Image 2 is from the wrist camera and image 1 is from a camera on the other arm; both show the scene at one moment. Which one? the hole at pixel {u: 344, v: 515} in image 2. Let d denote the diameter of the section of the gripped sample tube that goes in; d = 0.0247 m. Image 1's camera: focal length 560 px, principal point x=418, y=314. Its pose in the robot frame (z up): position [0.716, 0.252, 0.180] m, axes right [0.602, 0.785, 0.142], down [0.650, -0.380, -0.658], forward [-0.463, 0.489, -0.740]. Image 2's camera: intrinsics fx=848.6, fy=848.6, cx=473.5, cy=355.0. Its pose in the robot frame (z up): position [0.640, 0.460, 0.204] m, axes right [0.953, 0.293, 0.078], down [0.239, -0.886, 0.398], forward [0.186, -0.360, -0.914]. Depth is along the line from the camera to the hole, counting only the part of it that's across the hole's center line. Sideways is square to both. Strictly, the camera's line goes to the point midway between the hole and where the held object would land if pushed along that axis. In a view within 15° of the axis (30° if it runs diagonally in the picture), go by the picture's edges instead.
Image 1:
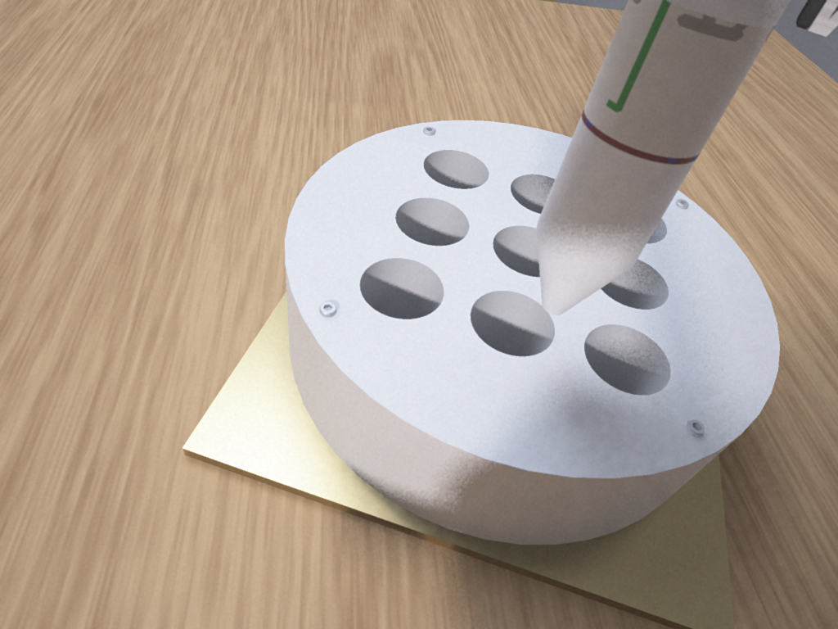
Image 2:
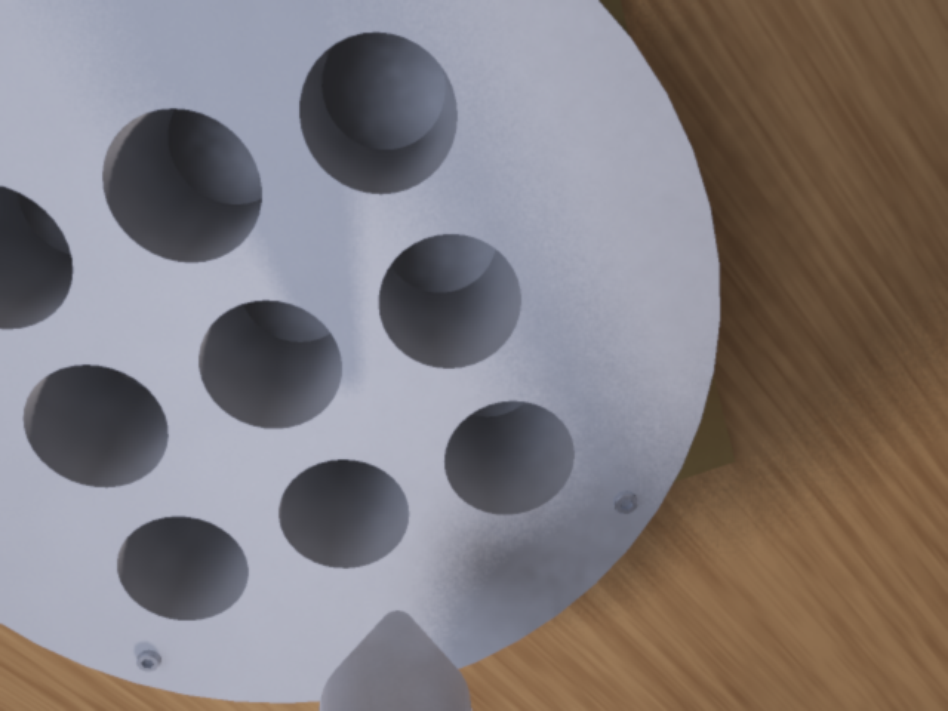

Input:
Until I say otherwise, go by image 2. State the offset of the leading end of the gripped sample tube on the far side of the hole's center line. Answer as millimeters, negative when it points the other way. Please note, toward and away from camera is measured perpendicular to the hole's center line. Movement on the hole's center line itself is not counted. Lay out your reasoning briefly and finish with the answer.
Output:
Image 2: tip at x=397, y=624, hole at x=344, y=515
Image 1: tip at x=553, y=307, hole at x=512, y=321
Let g be the gap along the axis, d the offset away from image 2's camera, and s the offset to the right in image 2
s ≈ 11.6 mm
In image 2 it looks 19.3 mm out along the axis: 0.56 g + 0.83 d - 0.05 s = 19.3
In image 1 it looks 7.7 mm out along the axis: 0.7 g - 0.68 d - 0.22 s = 7.7
Solving: g = 22.9 mm, d = 8.5 mm
Answer: 8.5

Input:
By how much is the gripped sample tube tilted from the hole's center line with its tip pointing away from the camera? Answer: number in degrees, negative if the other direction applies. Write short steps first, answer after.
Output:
Tip at x=397, y=624
20 mm back along its center line: x=396, y=697
If it were straight, that would be at x=396, y=706
The difference has a component of 8.5 px nearer to the camera
At about 4.54 px/mm, that's 8.5 / 4.54 = 1.9 mm
Its tail end leans asin(1.9 / 20) = 5° that way, so its tip points further from the camera
Answer: 5

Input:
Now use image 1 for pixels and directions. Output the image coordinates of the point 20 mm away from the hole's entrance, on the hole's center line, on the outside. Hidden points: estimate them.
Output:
x=531, y=276

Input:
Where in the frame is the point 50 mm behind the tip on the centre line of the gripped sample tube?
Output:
x=639, y=132

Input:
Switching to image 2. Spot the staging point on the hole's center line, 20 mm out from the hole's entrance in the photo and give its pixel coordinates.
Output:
x=337, y=576

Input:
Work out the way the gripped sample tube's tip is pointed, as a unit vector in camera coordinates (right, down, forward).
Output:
[-0.08, -0.31, 0.95]

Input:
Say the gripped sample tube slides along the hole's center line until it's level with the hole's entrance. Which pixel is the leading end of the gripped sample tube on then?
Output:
x=397, y=550

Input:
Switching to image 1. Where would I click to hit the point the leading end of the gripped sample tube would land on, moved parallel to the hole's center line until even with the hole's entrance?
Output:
x=528, y=358

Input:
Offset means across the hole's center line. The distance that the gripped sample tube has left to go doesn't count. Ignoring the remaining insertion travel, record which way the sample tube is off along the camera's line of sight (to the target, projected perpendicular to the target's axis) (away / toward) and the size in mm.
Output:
Toward, 11.4 mm

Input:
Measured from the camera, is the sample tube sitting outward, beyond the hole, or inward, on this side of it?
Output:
Inward

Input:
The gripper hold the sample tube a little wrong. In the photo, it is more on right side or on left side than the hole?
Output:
Right side

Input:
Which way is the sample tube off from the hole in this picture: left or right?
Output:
right
